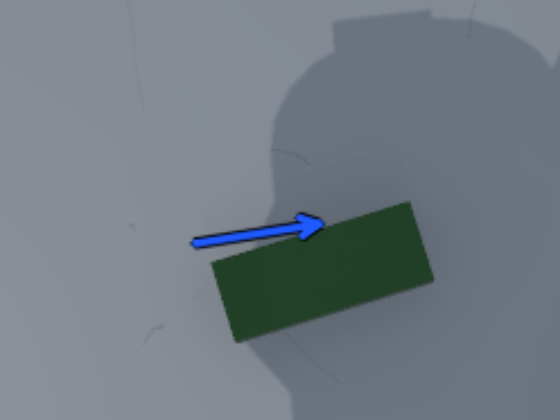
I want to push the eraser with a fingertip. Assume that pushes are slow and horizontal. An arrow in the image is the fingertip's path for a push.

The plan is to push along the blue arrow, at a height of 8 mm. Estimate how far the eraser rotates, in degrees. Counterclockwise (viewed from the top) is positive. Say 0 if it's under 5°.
0
